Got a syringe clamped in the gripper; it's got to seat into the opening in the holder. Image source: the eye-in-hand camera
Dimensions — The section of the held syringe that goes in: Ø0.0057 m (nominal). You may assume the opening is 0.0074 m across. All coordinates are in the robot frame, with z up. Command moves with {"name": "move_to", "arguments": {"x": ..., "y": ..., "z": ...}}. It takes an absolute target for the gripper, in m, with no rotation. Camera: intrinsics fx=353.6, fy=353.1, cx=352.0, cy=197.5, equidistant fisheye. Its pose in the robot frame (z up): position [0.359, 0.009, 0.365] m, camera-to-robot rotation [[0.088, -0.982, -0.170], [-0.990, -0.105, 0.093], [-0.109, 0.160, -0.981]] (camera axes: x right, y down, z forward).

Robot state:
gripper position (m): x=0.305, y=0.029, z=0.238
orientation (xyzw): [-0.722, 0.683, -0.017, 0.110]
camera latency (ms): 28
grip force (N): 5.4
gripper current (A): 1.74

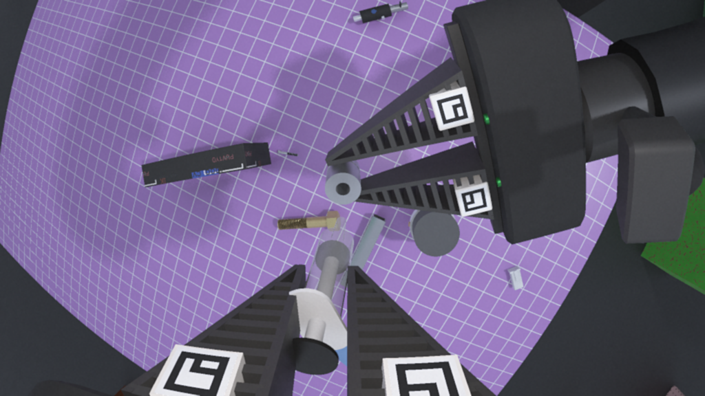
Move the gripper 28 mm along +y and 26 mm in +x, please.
{"name": "move_to", "arguments": {"x": 0.331, "y": 0.057, "z": 0.238}}
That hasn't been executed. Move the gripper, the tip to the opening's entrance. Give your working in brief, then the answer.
Now at x=0.305, y=0.029, z=0.238
Move by x=0.014, y=0.002, z=-0.012
x: 0.305 + 0.014 = 0.319
y: 0.029 + 0.002 = 0.031
z: 0.238 - 0.012 = 0.226
So: {"name": "move_to", "arguments": {"x": 0.319, "y": 0.031, "z": 0.226}}
